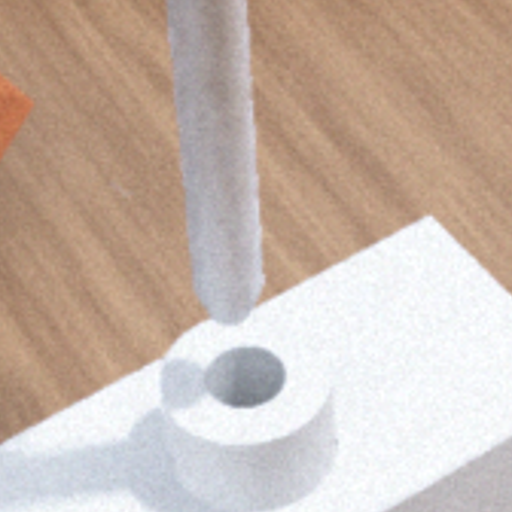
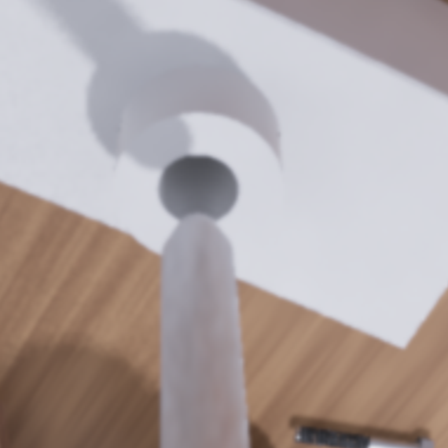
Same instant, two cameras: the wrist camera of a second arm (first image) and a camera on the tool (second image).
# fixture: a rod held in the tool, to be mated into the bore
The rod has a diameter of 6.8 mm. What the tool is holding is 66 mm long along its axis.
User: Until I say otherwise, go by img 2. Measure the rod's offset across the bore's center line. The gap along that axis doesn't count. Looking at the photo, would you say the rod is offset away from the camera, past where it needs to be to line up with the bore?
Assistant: No

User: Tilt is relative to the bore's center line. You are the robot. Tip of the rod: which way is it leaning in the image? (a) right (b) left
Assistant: b

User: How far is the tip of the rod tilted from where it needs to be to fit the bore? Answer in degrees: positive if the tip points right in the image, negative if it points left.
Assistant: -2°

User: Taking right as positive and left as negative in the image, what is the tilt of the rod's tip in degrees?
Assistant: -2°
